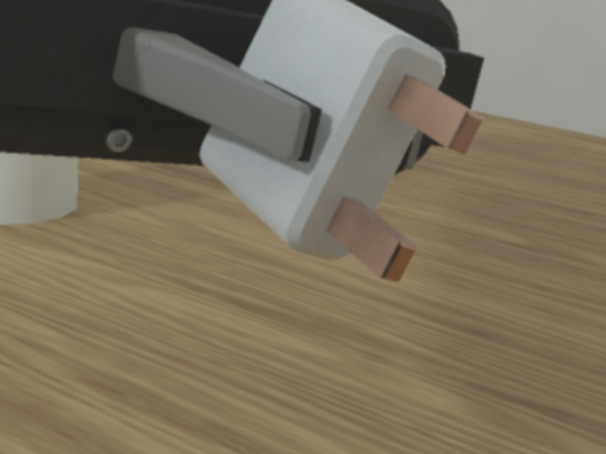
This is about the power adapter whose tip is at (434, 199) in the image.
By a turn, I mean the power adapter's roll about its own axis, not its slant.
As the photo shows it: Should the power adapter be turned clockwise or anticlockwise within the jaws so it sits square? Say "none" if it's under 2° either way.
Anticlockwise

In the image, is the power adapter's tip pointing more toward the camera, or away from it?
Toward
